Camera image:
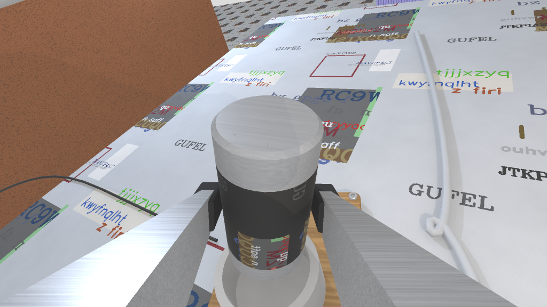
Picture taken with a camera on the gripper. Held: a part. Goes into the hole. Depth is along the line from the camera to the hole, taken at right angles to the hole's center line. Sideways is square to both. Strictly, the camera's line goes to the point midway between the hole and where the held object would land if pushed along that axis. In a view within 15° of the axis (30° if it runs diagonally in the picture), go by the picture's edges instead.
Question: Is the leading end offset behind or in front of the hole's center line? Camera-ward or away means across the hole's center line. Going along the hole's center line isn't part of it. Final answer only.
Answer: behind
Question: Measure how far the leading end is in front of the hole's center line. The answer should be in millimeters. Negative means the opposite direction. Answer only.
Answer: -6.2
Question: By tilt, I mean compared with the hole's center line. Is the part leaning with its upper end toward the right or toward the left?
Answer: Its upper end is leaning toward the right.
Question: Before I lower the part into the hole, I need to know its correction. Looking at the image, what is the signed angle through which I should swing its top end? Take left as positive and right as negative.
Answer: 14°
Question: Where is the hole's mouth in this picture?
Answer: (265, 266)
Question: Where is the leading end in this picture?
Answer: (266, 245)
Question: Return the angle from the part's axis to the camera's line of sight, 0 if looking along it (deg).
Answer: 32°
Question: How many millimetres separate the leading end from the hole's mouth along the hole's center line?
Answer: 7.7 mm
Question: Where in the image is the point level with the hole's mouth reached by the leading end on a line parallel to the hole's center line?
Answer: (269, 252)
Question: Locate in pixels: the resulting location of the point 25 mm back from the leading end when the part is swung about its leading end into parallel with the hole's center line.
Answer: (253, 220)
